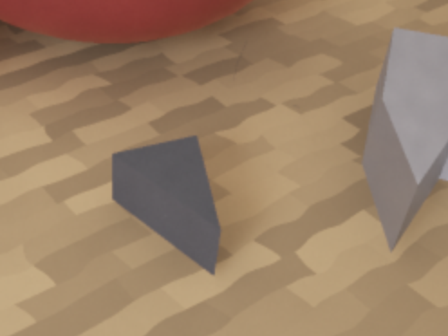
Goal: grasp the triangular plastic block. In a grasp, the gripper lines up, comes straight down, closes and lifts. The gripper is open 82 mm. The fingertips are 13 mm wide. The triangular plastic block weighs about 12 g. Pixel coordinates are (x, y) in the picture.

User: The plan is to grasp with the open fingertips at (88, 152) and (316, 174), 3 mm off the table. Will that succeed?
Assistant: No.
